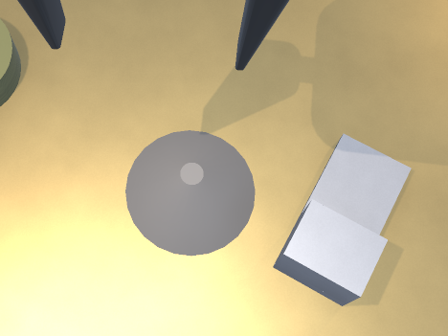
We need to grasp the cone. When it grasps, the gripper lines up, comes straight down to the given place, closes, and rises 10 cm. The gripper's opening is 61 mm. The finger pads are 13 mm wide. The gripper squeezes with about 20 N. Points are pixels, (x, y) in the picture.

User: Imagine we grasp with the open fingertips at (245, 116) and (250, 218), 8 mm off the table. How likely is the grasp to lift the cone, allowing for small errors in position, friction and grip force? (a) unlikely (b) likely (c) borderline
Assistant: a
